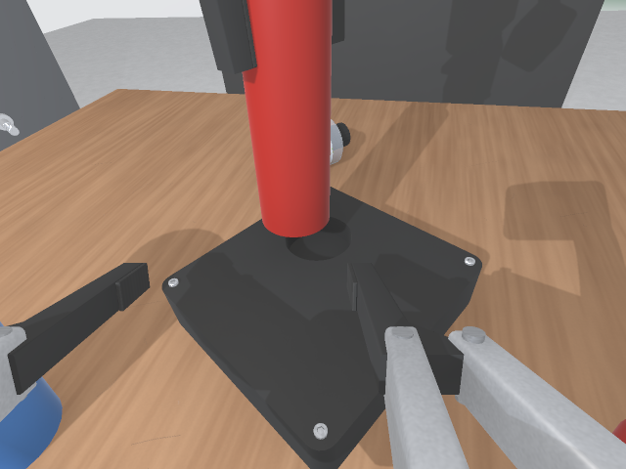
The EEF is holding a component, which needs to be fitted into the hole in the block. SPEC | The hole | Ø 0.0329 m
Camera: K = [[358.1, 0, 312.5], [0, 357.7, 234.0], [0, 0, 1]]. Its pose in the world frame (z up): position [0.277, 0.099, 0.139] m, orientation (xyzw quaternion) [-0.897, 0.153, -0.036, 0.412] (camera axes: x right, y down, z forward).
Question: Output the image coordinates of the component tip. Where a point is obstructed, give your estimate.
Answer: (295, 216)

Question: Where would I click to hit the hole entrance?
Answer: (318, 236)

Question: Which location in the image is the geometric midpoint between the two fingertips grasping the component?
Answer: (285, 53)

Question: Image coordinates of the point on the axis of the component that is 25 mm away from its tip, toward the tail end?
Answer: (292, 167)

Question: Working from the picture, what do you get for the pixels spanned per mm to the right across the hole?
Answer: 2.1

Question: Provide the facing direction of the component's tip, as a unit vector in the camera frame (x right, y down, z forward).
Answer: [0.02, 0.78, 0.63]

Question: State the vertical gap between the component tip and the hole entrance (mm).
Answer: 14.9 mm

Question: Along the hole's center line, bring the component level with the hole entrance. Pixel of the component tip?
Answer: (298, 240)

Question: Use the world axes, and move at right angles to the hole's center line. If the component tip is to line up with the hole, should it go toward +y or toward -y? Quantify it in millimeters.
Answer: -y, 1.1 mm

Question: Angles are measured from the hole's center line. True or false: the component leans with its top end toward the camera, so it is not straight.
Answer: False

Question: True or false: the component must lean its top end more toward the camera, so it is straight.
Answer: True

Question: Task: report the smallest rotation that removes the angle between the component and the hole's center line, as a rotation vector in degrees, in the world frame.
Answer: [1, -3, 0]

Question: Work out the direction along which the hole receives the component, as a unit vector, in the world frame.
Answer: [0.00, 0.00, -1.00]

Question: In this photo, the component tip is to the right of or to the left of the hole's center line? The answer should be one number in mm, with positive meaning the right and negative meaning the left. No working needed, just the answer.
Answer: -9.6

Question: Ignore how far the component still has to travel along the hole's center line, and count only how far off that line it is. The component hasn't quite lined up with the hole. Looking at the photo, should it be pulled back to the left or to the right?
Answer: It should be pulled back to the right.

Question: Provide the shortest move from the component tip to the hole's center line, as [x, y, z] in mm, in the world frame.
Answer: [9.6, -1.1, 0.0]

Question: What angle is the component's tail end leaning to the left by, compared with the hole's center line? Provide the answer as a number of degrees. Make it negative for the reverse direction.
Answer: -3

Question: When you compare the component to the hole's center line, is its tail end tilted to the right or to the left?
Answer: right

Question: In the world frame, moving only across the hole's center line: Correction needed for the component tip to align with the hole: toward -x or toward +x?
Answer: +x

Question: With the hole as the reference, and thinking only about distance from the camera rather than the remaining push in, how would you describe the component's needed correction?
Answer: Further from the camera

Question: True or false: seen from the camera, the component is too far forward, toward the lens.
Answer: True

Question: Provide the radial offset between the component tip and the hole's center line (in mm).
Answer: 9.7 mm
